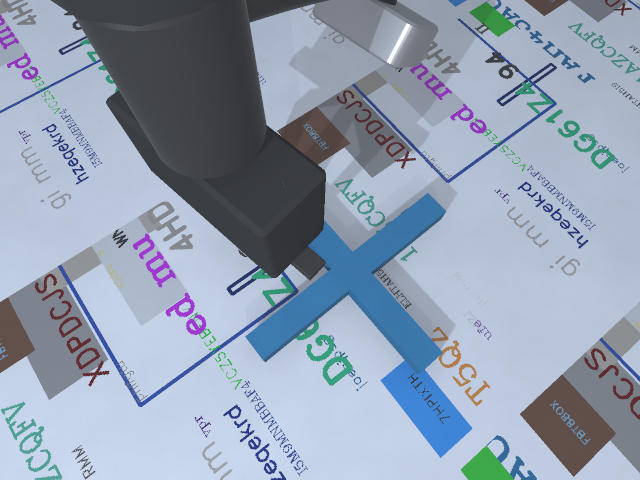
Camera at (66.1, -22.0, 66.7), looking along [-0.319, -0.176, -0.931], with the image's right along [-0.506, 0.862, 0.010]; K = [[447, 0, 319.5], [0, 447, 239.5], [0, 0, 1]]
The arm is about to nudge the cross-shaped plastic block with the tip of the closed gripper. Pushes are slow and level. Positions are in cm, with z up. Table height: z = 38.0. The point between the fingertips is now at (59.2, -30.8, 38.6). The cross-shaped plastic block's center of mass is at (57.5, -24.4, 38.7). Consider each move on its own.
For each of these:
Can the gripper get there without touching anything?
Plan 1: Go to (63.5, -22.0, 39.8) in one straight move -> No
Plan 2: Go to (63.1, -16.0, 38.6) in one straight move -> No
